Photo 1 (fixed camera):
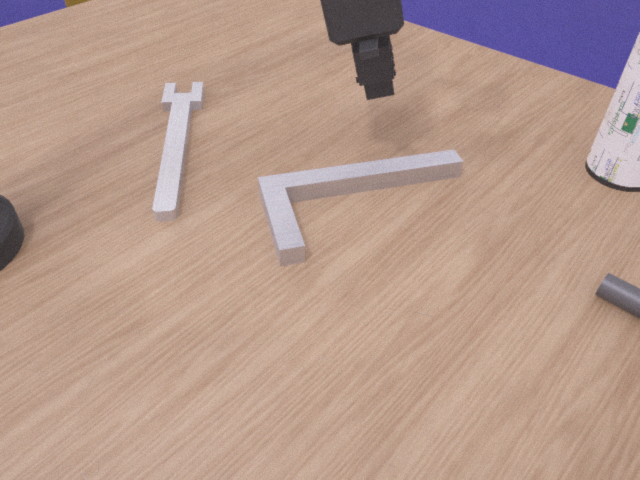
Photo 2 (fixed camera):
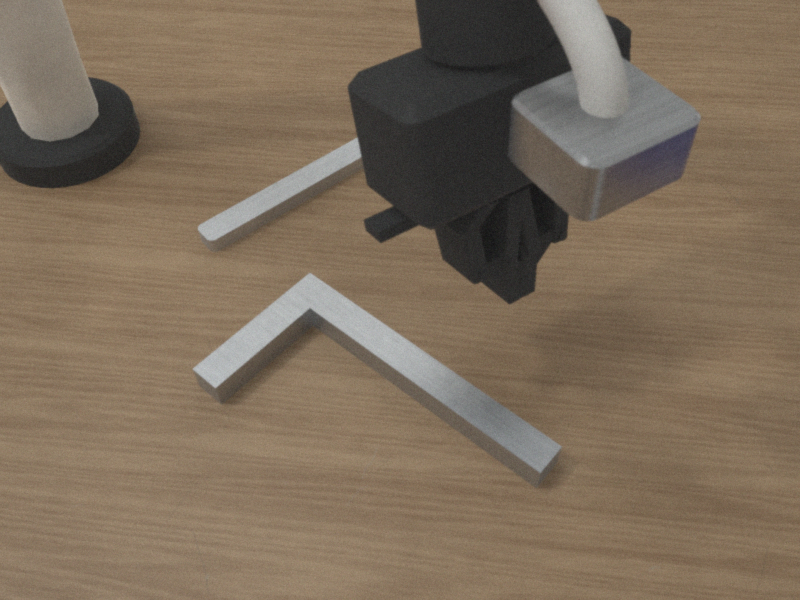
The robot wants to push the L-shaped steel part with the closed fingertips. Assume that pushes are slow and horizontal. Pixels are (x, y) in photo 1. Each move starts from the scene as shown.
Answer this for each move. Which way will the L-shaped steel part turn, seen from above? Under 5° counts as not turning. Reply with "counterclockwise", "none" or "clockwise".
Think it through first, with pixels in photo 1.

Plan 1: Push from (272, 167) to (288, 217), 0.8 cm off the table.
Center of mass: (341, 189)
Looking along the push, its line passes 4.5 cm right of the center of mass.
Pushing on the right turns it counterclockwise.
Answer: counterclockwise

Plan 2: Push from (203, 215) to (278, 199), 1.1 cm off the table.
Center of mass: (341, 189)
The line of the push goes through the center of mass.
That leaves almost no lever to turn it.
Answer: none

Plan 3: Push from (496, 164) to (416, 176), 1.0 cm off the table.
Center of mass: (341, 189)
The line of the push goes through the center of mass.
That leaves almost no lever to turn it.
Answer: none
